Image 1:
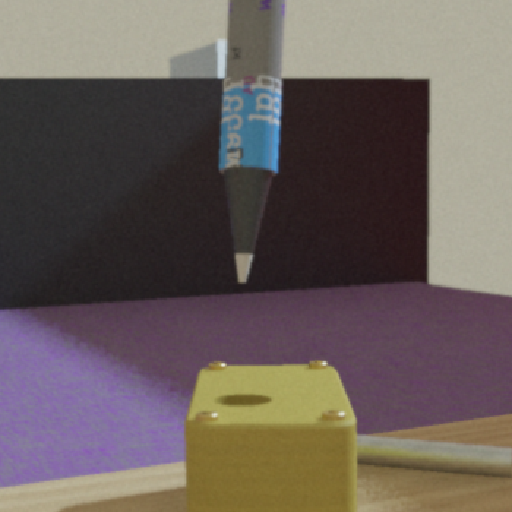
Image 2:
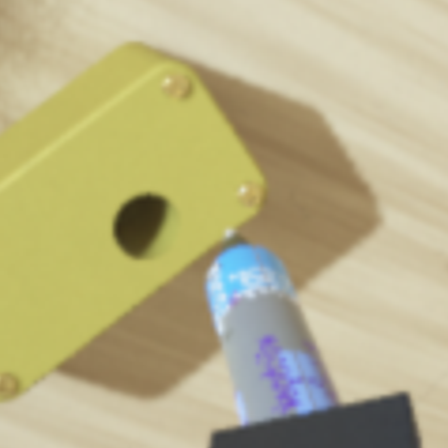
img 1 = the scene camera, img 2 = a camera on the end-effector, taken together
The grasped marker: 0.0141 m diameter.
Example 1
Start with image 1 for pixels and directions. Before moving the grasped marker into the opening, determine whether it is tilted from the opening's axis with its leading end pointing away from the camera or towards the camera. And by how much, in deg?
Towards, 11.2 degrees
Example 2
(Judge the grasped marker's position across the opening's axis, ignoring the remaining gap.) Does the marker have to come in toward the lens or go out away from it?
out
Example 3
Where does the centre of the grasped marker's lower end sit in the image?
(242, 282)
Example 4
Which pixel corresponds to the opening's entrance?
(242, 400)
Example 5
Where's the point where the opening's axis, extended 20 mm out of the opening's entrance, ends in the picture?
(241, 323)
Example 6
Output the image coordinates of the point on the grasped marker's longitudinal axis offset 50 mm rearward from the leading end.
(252, 80)
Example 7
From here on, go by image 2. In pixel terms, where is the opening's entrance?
(147, 226)
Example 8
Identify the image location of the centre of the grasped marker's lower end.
(230, 232)
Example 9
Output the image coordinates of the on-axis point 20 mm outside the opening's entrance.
(171, 252)
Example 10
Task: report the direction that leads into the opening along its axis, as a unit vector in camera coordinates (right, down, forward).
[-0.39, -0.23, 0.89]
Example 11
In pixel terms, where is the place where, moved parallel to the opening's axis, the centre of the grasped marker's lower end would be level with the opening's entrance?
(185, 193)
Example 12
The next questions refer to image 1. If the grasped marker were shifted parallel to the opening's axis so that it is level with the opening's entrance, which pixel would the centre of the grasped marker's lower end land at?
(244, 409)
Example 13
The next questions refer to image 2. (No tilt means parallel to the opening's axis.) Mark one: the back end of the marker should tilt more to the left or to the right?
right
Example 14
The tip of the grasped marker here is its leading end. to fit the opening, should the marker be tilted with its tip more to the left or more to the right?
left
